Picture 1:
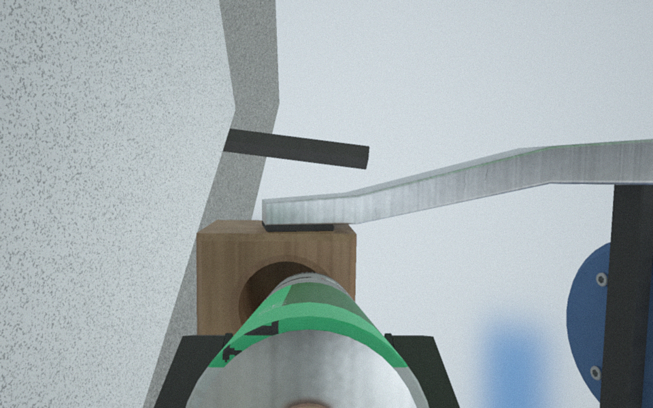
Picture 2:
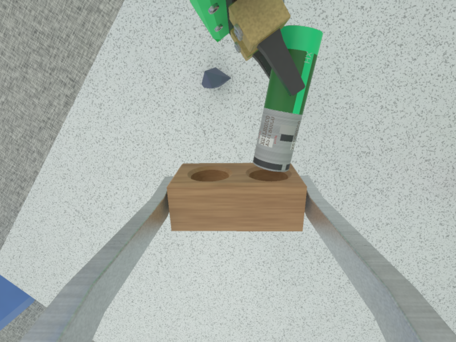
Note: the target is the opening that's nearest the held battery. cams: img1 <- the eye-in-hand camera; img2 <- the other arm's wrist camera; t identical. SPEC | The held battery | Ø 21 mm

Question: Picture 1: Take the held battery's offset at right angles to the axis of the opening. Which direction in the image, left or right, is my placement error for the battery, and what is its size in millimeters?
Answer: Right, 5.7 mm
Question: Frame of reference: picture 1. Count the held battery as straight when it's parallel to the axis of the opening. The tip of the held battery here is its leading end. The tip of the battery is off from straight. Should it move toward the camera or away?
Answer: toward
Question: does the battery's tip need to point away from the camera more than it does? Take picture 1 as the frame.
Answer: no
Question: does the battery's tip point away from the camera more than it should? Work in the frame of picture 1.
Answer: yes
